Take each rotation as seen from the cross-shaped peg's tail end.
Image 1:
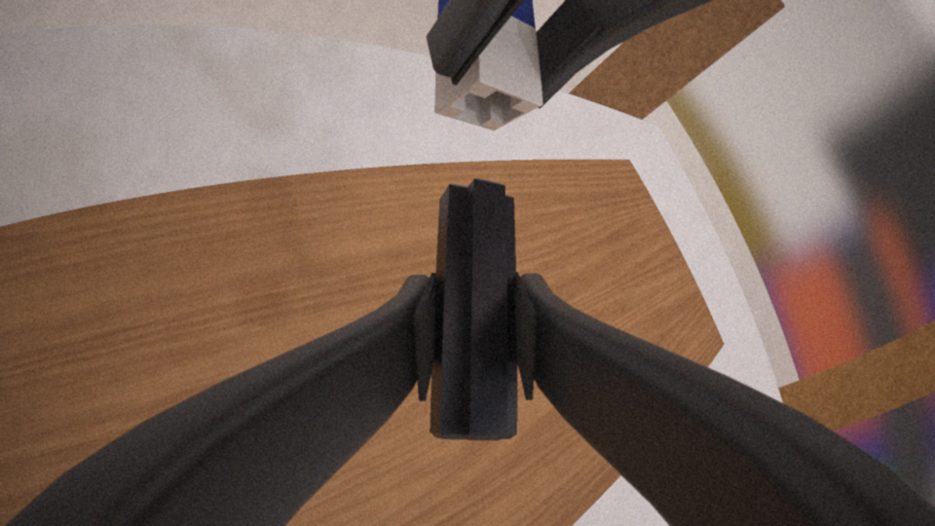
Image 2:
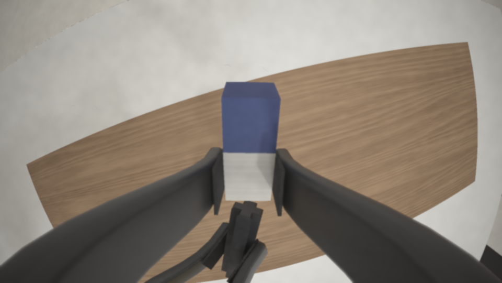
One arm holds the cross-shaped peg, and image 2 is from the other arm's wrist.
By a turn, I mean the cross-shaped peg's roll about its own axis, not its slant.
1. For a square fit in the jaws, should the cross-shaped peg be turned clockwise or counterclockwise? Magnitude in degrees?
21° counterclockwise
